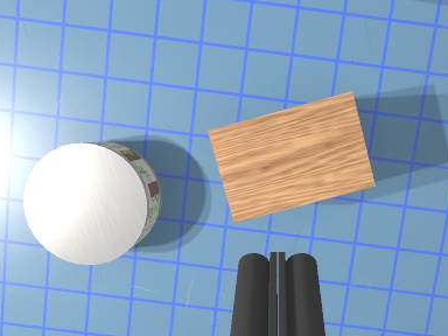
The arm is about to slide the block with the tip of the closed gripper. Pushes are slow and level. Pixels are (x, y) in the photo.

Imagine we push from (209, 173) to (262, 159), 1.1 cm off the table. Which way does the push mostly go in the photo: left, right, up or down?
right

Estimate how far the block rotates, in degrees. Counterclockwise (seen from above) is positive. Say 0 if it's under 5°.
0
